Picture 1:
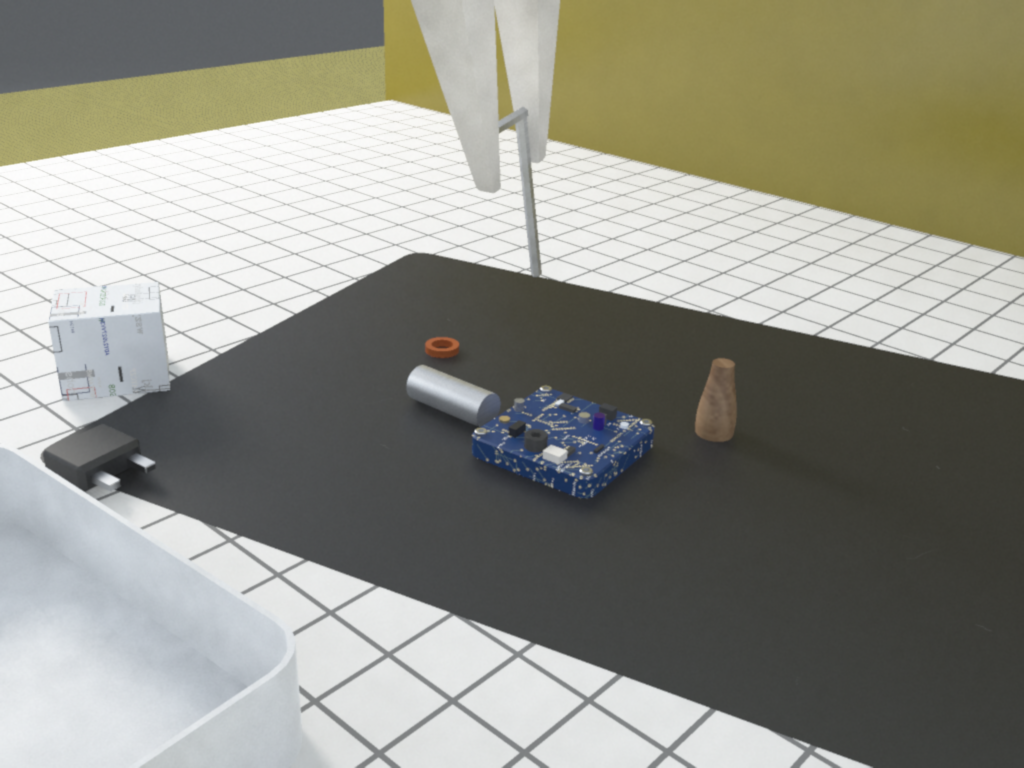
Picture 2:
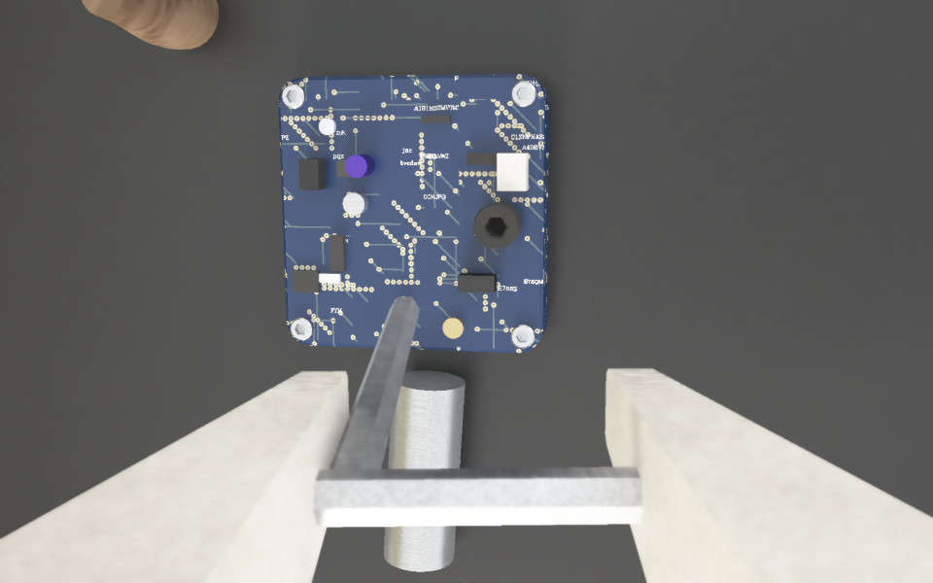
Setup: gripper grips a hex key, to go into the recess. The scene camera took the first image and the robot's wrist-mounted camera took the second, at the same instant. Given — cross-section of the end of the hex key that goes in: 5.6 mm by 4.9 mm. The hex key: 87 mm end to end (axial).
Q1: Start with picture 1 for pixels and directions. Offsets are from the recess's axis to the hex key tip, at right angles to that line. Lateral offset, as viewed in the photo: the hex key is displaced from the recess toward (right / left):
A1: Left

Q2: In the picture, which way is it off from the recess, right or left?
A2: left

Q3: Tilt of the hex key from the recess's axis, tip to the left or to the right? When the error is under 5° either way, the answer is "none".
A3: Right

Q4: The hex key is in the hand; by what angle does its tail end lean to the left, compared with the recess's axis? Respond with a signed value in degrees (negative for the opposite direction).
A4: 8

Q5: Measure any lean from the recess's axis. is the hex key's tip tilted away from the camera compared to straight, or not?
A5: yes

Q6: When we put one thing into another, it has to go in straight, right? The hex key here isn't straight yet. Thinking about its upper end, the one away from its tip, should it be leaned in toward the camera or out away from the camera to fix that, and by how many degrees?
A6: Out away from the camera, 8 degrees.

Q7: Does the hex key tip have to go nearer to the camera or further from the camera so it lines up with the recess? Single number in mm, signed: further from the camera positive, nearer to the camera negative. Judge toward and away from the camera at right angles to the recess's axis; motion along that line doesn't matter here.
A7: -5.7

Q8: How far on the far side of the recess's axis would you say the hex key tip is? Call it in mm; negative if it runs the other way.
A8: 5.7
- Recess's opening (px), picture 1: (536, 434)
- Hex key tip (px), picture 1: (536, 274)
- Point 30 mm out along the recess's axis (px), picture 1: (538, 384)
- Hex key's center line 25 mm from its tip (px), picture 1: (532, 230)
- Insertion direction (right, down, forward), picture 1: [-0.03, 0.89, 0.45]
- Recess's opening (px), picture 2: (495, 227)
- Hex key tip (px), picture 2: (404, 309)
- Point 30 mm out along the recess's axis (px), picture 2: (476, 239)
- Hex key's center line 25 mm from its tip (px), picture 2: (393, 344)
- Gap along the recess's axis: 89.5 mm
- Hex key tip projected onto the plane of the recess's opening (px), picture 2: (485, 249)
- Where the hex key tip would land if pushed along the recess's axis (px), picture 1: (529, 428)

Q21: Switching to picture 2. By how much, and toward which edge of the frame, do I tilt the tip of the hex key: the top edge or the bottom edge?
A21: 2° toward the bottom edge

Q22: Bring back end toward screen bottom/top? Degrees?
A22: Toward screen top, 2°
